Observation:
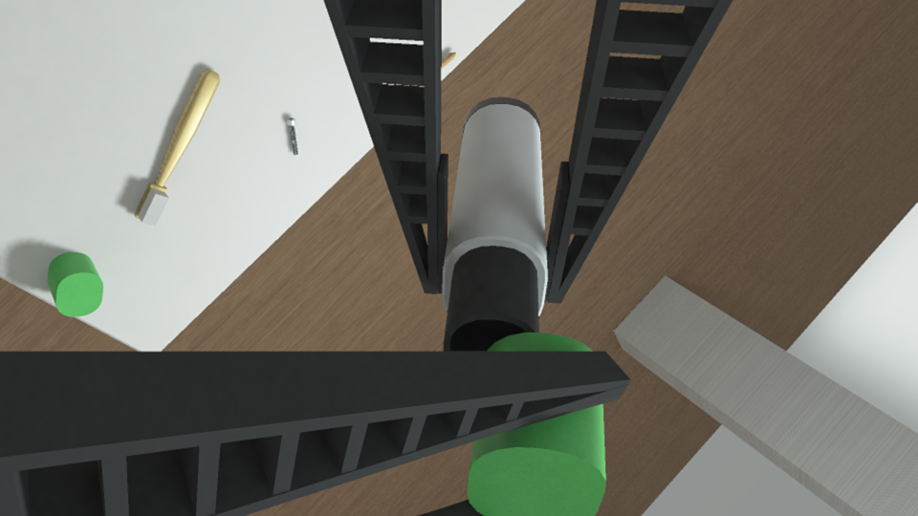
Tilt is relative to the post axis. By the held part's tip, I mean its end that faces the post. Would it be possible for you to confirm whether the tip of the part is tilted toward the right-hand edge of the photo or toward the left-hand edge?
It is tilted toward the right-hand edge.
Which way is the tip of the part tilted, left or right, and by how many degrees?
Right, 3 degrees
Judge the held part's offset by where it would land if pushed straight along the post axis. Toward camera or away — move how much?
3 mm toward the camera.
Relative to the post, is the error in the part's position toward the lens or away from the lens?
Away from the lens
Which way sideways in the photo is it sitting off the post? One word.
right
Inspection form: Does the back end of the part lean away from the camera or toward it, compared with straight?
The back end leans 6° away from the camera.
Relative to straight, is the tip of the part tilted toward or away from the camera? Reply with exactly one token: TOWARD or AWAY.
TOWARD
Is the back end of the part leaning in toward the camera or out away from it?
away
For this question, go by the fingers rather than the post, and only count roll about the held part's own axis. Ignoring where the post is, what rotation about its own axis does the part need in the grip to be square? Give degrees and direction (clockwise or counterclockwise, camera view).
12° clockwise
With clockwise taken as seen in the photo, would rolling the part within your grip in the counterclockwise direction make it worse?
Yes
